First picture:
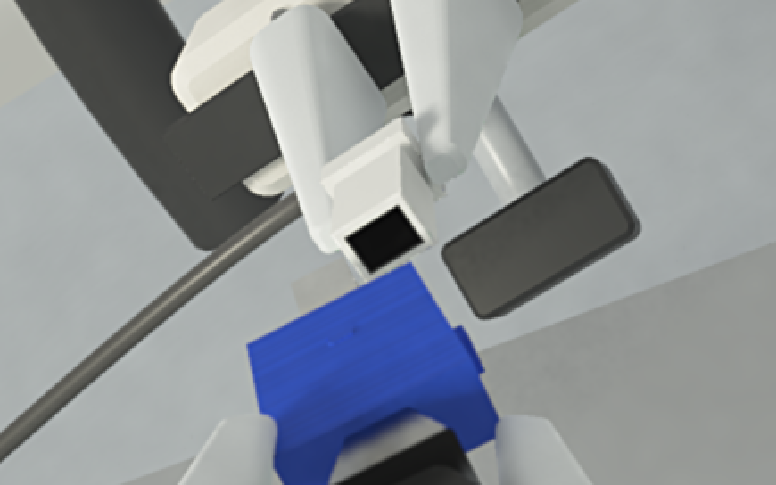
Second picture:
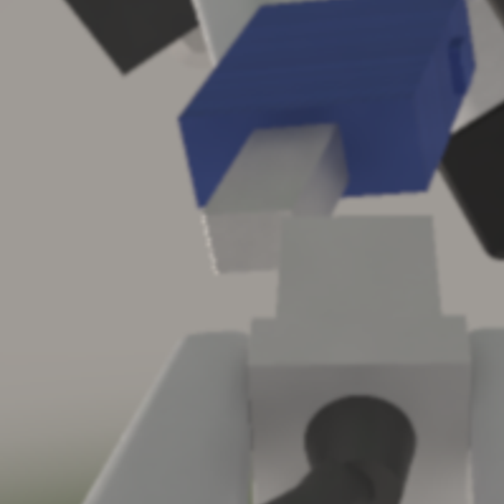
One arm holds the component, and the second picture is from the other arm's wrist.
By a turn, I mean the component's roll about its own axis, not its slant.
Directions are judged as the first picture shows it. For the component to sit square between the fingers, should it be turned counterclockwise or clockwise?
clockwise

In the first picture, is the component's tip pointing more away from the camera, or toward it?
away

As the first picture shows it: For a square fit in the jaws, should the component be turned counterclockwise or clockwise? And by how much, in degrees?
clockwise, 25°
